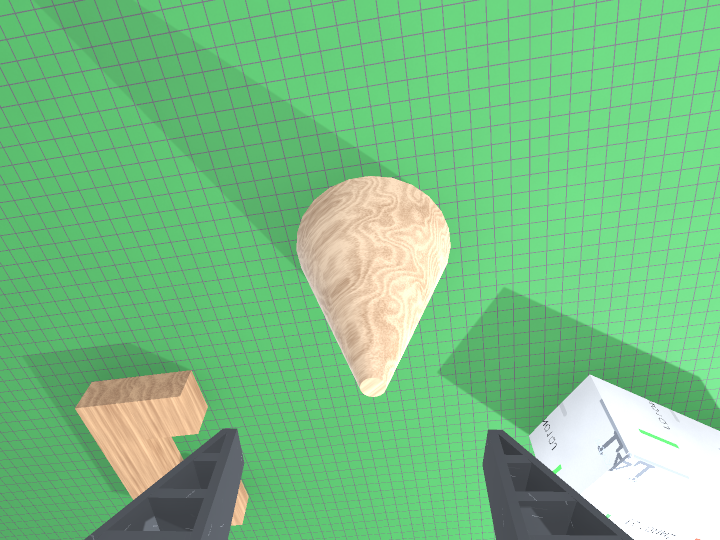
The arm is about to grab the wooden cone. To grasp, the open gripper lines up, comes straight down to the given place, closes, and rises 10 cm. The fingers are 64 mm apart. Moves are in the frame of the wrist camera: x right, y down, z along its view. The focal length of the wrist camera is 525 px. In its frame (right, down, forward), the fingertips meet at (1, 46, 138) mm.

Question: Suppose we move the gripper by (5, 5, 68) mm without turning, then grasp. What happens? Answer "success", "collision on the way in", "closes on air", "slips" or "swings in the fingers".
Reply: closes on air

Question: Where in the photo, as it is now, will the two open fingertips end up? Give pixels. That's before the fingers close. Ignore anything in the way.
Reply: (293, 400) and (456, 400)
